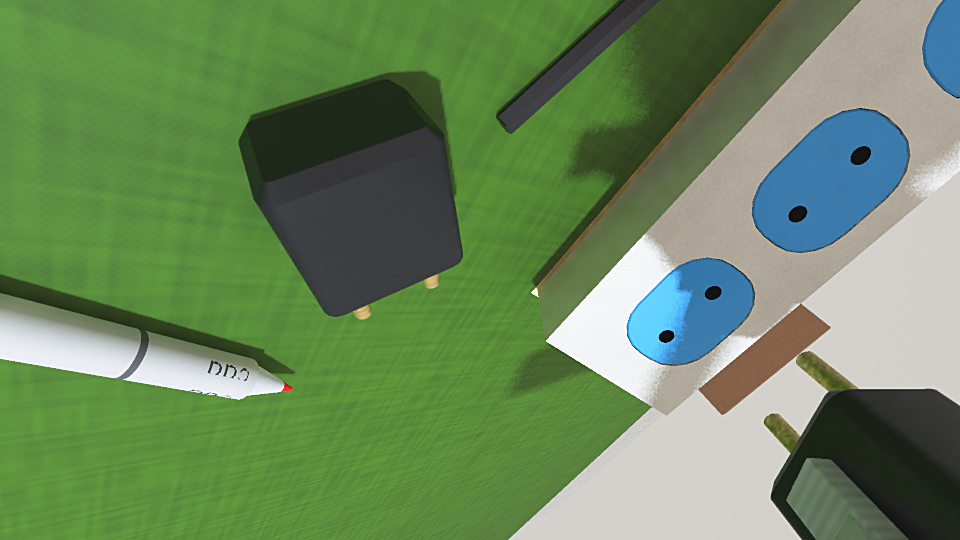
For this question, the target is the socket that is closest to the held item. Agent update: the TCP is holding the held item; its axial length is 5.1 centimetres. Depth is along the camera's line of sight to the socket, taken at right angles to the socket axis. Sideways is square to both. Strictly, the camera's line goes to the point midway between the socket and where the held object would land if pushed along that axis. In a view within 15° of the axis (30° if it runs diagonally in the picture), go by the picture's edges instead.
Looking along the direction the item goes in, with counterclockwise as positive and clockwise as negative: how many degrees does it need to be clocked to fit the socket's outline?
-29°
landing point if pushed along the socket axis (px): (725, 319)
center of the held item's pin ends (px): (786, 389)
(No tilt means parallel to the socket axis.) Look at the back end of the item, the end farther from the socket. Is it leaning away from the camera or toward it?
Away
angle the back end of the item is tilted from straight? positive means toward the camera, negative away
-7°
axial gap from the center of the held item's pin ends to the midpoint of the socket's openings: 31.2 mm
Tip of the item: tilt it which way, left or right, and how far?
6° to the right
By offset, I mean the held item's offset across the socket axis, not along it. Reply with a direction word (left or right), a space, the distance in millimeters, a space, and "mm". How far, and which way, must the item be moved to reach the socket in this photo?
left 7.4 mm
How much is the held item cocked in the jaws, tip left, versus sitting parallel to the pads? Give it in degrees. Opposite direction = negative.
7
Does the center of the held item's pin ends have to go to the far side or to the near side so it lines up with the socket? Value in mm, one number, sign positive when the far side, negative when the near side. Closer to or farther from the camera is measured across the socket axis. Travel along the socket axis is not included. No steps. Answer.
-8.5
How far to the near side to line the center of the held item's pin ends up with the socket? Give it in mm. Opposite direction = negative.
8.5
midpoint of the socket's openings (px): (689, 315)
